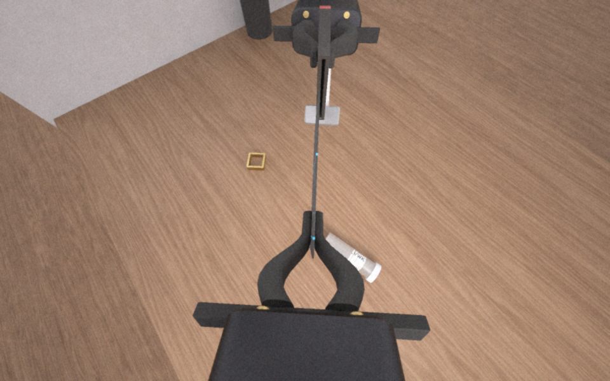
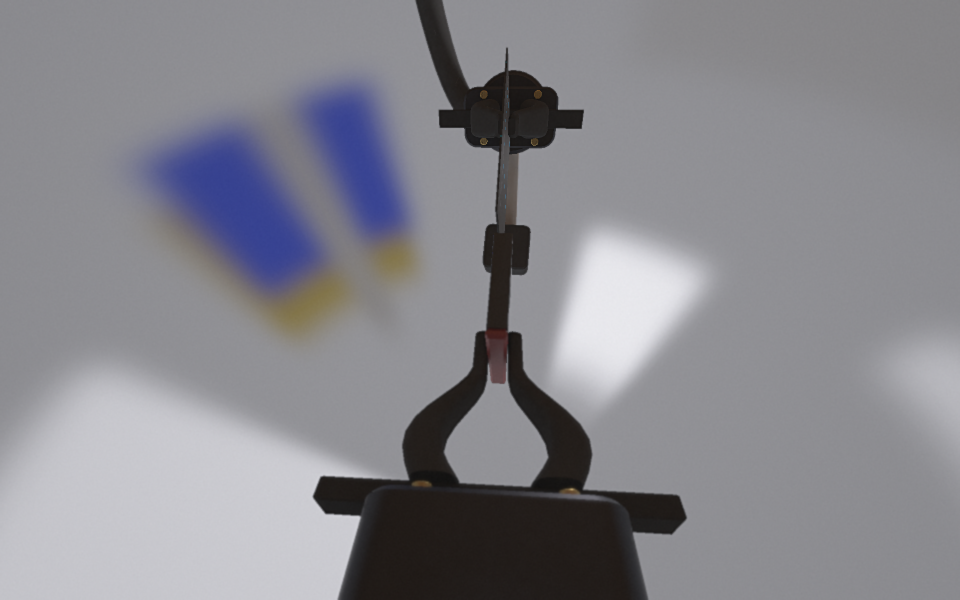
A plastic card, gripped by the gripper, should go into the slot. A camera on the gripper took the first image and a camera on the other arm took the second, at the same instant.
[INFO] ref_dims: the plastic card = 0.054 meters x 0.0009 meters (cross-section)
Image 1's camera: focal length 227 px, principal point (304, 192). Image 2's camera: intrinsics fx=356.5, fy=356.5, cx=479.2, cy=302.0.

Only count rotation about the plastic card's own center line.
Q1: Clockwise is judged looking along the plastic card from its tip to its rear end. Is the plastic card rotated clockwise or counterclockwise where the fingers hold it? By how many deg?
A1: Counterclockwise, 2°

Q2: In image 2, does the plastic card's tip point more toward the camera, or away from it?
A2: Toward

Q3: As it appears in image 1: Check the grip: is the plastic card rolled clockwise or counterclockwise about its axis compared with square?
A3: Clockwise

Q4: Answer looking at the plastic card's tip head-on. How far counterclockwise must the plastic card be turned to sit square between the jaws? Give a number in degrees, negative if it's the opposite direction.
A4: -2
